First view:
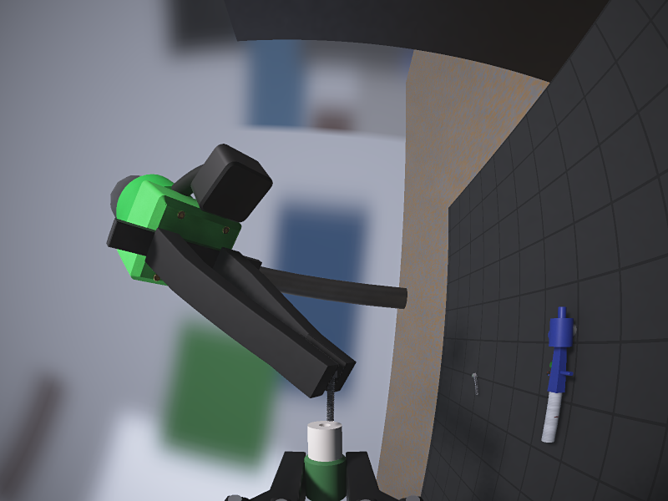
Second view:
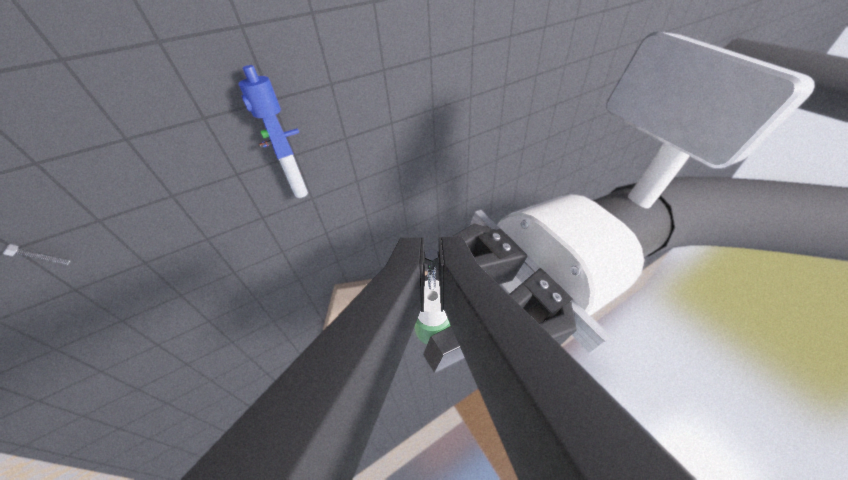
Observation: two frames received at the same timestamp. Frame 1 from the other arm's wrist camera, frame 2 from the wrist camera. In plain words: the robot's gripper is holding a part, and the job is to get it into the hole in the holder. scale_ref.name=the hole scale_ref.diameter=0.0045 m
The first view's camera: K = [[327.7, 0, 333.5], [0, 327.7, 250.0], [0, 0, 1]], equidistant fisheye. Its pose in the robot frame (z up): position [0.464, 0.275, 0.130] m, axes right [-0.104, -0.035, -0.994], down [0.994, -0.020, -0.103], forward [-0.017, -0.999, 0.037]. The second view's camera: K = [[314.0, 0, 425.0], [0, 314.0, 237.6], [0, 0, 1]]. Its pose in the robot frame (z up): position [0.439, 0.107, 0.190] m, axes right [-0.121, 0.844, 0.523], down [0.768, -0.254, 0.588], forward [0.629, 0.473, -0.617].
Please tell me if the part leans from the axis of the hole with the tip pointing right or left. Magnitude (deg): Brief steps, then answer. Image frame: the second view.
Tip at (431, 287)
20 mm back along its center line: (431, 255)
If it were straight, that would be at (431, 257)
The difference has a component of 0.0 px right
At about 3.06 px/mm, that's 0.0 / 3.06 = 0.0 mm
Its back end leans asin(0.0 / 20) = 0° that way
So: 0°
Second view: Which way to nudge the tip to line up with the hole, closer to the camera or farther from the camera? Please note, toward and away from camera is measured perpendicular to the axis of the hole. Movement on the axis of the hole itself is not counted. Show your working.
The second view: tip at (431, 287), hole at (432, 295)
The first view: tip at (330, 420), hole at (324, 425)
Let g be the gap along the axis, d the offset away from the second view's camera, and s the offset to the right in the second view
s ≈ -0.1 mm
In the second view it looks 3.2 mm out along the axis: 0.46 g + 0.89 d = 3.2
In the first view it looks 1.7 mm out along the axis: 0.96 g - 0.15 d - 0.22 s = 1.7
Solving: g = 2.1 mm, d = 2.5 mm
So: Closer
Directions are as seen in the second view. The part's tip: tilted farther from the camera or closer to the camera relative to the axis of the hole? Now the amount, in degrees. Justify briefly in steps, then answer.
Tip at (431, 287)
20 mm back along its center line: (431, 255)
If it were straight, that would be at (431, 257)
The difference has a component of 1.9 px farther from the camera
At about 2.54 px/mm, that's 1.9 / 2.54 = 0.7 mm
Its back end leans asin(0.7 / 20) = 2° that way, so its tip points closer to the camera
So: 2° closer
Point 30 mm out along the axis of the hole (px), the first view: (323, 350)
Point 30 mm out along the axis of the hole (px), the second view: (431, 249)
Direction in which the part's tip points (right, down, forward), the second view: [0.02, 0.64, 0.77]
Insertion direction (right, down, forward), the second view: [0.02, 0.61, 0.79]
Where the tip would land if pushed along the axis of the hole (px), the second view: (431, 289)
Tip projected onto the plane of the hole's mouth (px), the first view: (330, 425)
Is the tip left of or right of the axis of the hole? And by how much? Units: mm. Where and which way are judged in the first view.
2.1 mm right
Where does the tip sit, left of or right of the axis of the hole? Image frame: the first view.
Right
